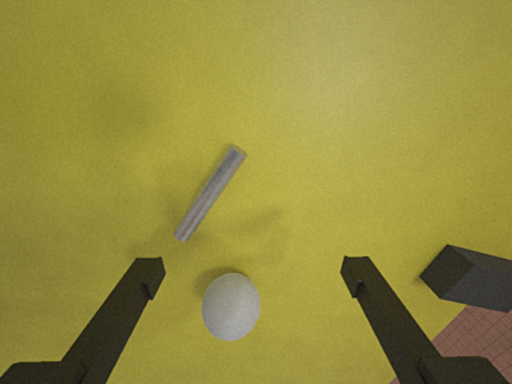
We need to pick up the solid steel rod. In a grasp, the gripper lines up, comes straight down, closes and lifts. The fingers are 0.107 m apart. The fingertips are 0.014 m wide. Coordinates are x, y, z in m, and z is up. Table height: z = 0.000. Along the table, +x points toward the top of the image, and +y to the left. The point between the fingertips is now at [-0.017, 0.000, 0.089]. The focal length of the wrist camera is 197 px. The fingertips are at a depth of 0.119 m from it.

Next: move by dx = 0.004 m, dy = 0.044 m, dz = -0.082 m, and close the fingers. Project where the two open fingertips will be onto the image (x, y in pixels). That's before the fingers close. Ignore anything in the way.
[152, 197] and [262, 197]

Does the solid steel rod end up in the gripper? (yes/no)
yes

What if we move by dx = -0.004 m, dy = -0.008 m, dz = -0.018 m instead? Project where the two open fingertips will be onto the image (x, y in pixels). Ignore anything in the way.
[187, 249] and [340, 249]

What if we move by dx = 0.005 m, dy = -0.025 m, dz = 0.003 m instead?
[203, 262] and [386, 261]
